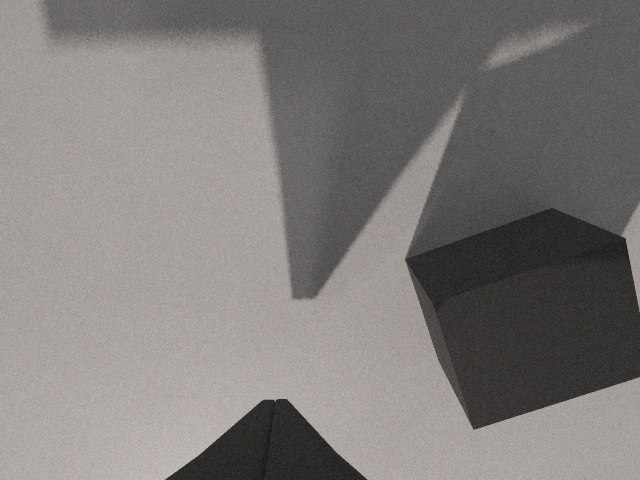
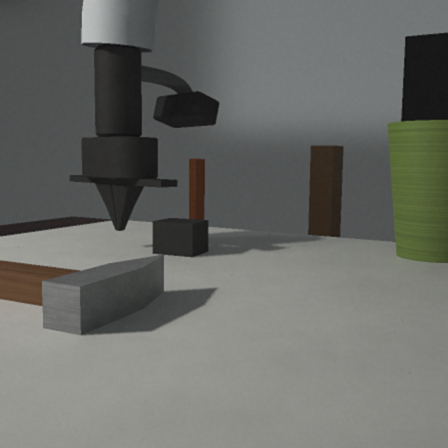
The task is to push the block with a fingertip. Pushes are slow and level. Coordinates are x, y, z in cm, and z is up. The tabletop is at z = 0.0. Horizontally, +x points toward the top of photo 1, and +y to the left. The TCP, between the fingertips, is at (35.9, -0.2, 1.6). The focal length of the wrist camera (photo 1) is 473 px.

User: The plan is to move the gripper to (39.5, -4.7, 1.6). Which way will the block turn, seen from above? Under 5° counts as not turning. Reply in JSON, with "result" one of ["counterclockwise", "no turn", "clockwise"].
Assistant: {"result": "clockwise"}

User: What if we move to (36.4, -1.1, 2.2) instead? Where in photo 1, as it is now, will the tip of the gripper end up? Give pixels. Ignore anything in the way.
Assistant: (313, 408)
